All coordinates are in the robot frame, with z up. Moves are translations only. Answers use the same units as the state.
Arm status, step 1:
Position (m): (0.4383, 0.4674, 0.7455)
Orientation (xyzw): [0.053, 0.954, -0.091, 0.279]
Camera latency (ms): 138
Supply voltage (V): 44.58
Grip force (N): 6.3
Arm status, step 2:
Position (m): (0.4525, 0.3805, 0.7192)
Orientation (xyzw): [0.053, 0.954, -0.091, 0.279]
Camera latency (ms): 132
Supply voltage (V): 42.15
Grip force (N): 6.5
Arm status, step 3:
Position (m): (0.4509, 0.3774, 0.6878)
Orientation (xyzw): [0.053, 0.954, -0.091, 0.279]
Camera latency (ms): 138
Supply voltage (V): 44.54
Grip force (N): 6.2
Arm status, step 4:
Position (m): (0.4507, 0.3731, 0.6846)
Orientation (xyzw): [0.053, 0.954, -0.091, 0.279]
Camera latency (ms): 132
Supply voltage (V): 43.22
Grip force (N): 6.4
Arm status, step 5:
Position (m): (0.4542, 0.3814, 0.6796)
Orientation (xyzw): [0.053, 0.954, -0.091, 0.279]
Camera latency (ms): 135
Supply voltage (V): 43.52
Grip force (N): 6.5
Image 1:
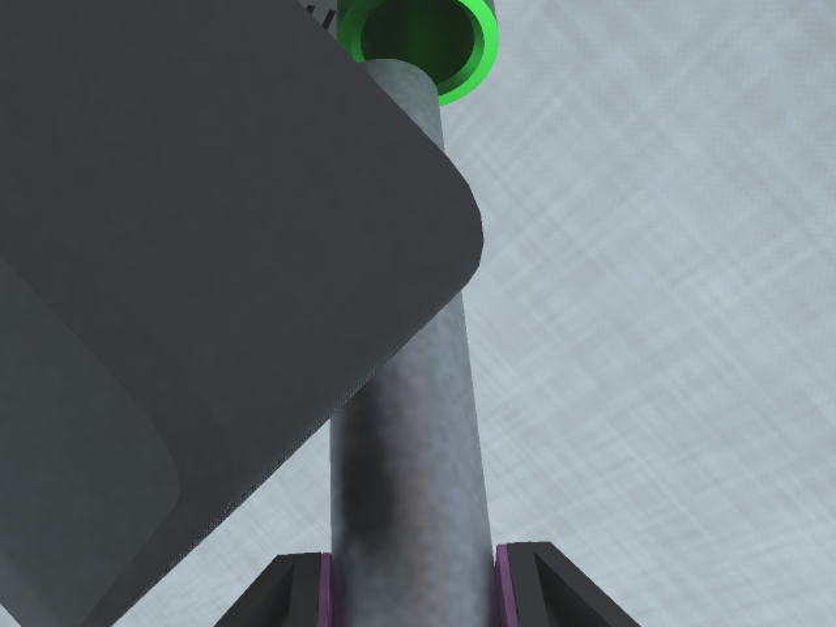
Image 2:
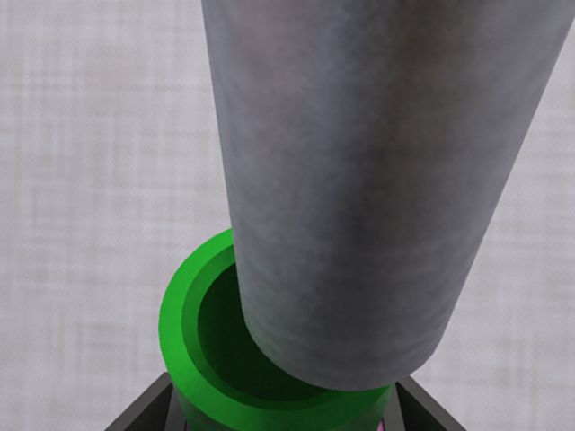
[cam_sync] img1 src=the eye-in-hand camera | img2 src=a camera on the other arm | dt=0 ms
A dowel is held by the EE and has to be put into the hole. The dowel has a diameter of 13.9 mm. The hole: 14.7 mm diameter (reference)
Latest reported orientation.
[0.053, 0.954, -0.091, 0.279]
